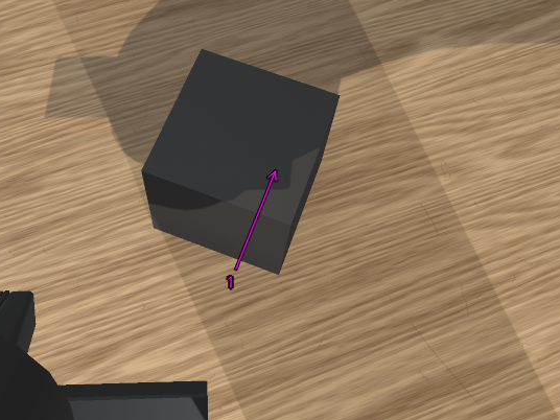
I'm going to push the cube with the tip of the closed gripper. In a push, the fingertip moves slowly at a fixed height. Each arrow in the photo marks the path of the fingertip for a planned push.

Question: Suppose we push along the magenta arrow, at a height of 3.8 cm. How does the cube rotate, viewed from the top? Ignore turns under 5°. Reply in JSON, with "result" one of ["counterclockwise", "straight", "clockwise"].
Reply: {"result": "counterclockwise"}
